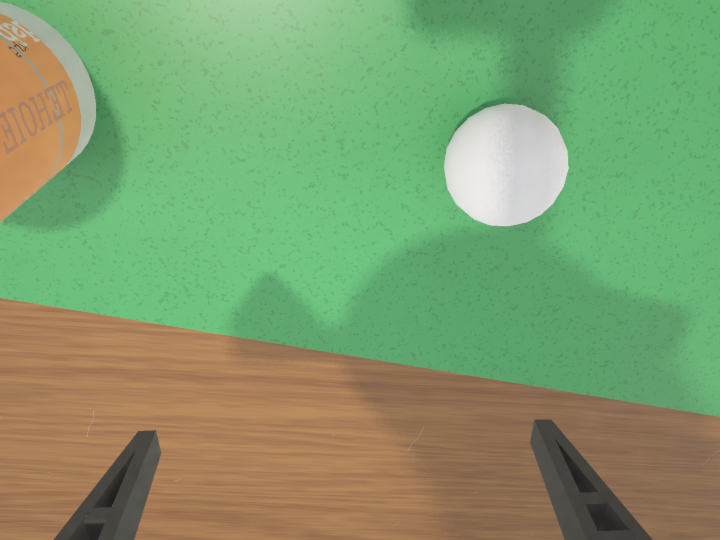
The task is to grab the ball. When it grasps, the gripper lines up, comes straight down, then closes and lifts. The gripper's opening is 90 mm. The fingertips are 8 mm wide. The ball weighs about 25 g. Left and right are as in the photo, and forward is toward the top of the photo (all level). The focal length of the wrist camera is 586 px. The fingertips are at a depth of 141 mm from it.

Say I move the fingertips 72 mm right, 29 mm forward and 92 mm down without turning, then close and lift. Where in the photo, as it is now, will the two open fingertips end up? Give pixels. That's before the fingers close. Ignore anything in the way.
(418, 182) and (667, 178)

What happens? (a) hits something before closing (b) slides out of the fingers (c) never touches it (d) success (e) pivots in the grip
d

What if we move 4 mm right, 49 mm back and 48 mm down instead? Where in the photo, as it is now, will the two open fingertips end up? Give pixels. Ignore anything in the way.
(229, 438) and (483, 431)

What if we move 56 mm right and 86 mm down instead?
(374, 262) and (614, 257)

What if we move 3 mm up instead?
(155, 449) and (535, 439)
